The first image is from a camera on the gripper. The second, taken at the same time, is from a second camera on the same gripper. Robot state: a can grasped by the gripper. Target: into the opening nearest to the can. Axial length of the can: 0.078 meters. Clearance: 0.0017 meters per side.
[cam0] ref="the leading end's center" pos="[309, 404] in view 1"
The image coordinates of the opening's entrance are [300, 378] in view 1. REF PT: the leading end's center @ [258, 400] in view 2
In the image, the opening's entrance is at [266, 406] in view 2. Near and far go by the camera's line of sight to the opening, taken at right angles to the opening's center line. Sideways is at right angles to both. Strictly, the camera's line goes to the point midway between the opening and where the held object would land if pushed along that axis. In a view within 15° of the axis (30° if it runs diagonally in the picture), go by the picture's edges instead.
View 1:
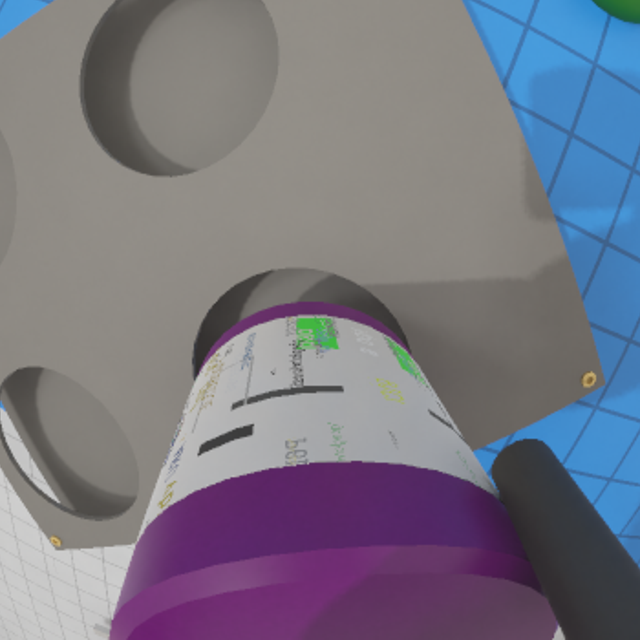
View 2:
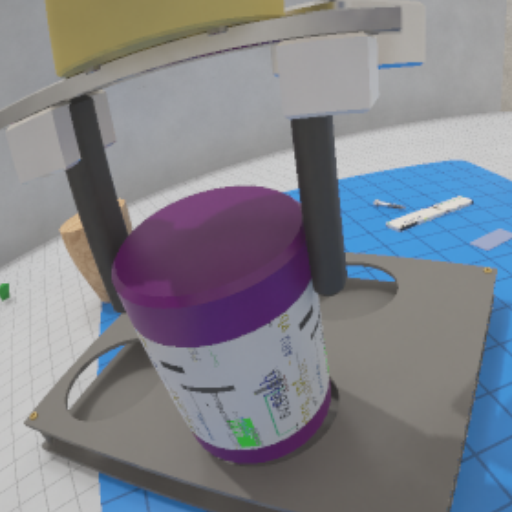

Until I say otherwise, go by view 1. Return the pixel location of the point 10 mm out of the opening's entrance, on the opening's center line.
[296, 392]
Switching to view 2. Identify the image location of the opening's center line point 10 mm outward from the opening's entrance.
[260, 389]
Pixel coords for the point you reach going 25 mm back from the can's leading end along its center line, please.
[244, 359]
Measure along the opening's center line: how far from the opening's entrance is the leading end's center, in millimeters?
9 mm
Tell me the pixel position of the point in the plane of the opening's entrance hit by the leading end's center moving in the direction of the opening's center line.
[264, 415]
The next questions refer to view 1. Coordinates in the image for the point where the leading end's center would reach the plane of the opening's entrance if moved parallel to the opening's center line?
[312, 391]
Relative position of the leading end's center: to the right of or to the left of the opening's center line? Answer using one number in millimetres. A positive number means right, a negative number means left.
4
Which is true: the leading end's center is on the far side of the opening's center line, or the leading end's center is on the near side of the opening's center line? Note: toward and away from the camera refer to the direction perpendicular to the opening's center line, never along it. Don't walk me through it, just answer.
Far side
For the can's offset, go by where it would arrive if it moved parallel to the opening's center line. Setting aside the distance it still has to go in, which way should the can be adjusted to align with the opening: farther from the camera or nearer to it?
Nearer
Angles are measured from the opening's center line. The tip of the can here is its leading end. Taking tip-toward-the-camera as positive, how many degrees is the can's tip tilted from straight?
2.7 degrees
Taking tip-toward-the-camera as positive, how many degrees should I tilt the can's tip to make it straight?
-2.7 degrees
